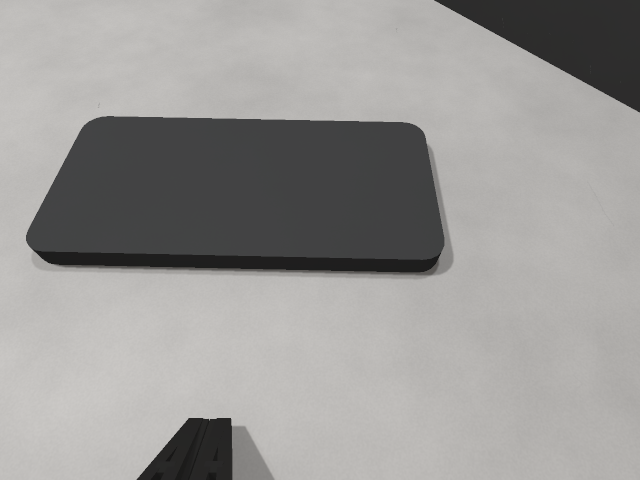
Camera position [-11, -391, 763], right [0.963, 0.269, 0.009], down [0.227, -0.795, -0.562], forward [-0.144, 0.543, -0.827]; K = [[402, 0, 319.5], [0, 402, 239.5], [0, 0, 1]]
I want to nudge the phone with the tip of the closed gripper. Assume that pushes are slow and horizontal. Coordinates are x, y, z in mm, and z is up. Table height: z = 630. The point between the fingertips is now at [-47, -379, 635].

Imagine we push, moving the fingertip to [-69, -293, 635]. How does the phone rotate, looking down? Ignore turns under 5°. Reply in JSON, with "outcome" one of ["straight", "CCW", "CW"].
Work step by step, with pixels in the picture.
The push goes from [210, 423] to [246, 194].
In the picture, it goes mostly up.
The center of mass is at [246, 186].
The push's line passes through the center of mass.
Pushing up, through the center of mass, slides it with almost no turn.
Answer: {"outcome": "straight"}
